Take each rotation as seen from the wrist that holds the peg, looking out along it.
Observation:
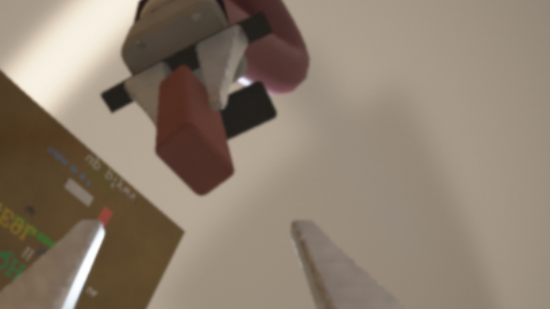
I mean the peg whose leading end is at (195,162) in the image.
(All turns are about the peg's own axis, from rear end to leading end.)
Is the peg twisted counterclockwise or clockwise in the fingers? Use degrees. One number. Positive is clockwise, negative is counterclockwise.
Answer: +12.5
